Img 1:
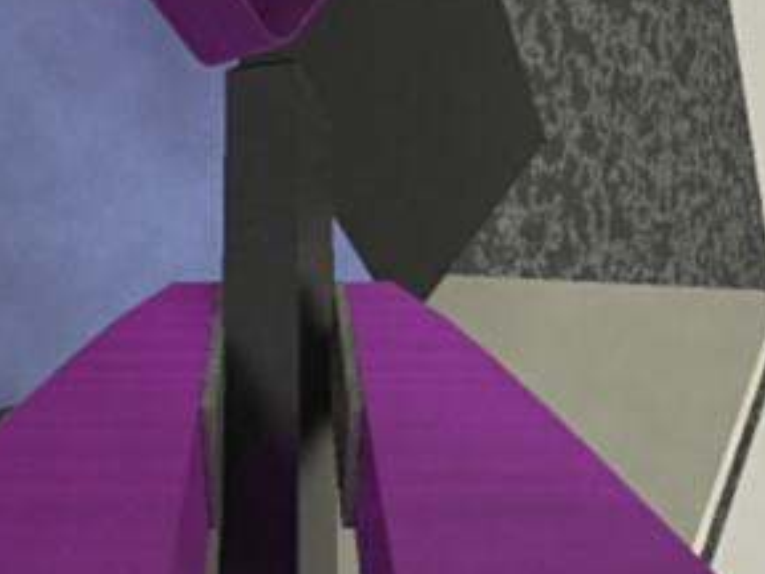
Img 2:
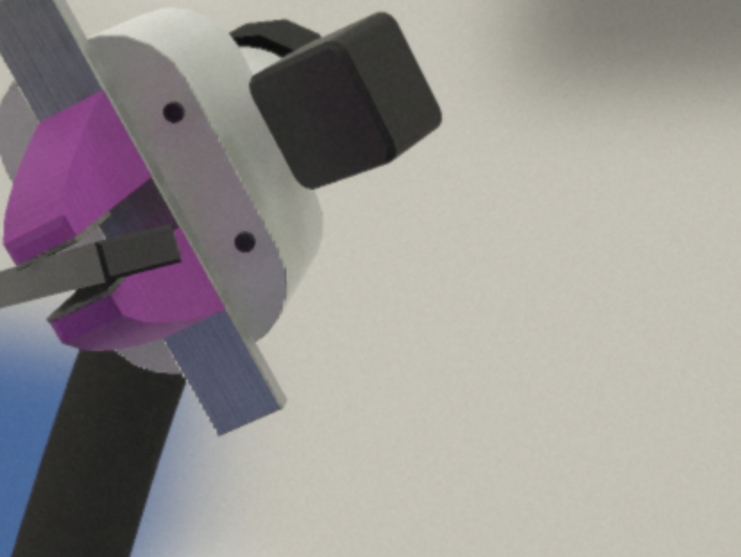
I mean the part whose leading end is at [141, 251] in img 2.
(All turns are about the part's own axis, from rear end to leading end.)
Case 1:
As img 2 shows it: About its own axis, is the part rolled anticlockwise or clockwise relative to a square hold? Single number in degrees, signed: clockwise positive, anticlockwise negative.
16
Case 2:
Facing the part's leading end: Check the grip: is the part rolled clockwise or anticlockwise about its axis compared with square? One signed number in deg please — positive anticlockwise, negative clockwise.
-16
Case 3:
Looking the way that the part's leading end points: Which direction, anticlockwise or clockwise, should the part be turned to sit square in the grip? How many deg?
16° clockwise
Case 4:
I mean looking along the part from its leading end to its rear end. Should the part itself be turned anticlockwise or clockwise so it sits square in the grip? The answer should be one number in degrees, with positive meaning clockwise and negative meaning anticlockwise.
-16
